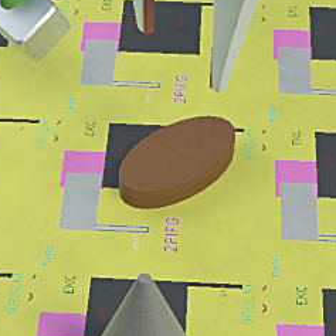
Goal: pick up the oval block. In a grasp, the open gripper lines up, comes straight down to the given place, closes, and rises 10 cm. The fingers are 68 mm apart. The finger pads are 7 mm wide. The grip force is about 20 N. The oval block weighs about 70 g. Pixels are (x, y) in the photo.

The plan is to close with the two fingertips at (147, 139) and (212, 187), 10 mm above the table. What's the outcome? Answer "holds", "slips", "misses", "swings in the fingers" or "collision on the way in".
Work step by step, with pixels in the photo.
Way in: clear.
The fingers overlap it by 8 mm from their tips.
Width at the pads: 54 mm
Once gripped, the pads press on it head-on.
Weight: about 70 g
Center of mass: (177, 161), 2 mm horizontally from the middle of where it's gripped
The pads can hold that.
Answer: holds
